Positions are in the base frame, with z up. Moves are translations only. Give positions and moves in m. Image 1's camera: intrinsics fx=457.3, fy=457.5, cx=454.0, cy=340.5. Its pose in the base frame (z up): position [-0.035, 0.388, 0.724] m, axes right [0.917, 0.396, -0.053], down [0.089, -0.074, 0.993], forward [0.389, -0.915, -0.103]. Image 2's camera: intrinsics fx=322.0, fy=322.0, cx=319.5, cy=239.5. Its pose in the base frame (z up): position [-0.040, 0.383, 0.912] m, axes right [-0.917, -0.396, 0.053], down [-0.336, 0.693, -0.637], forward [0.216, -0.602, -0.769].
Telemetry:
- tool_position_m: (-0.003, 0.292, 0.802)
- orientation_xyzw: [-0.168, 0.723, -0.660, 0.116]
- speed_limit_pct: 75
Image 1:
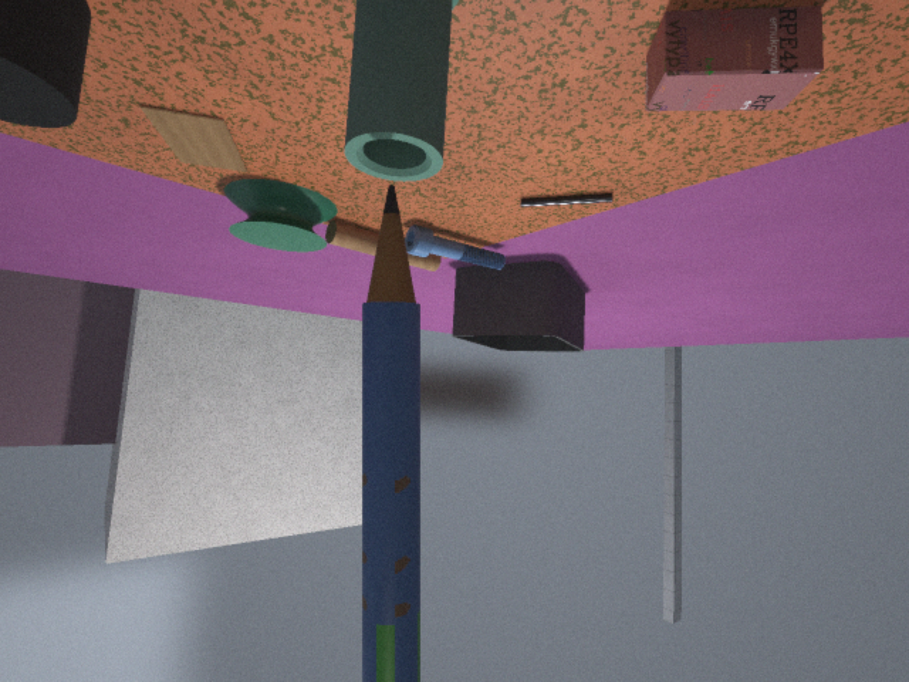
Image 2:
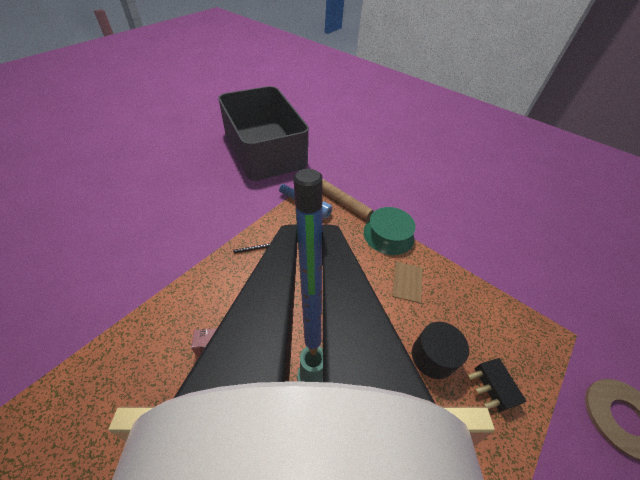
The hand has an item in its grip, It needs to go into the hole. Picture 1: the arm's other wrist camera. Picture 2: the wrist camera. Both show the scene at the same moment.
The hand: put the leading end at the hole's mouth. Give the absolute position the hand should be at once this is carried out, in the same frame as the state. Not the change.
(-0.002, 0.291, 0.796)

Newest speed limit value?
75%
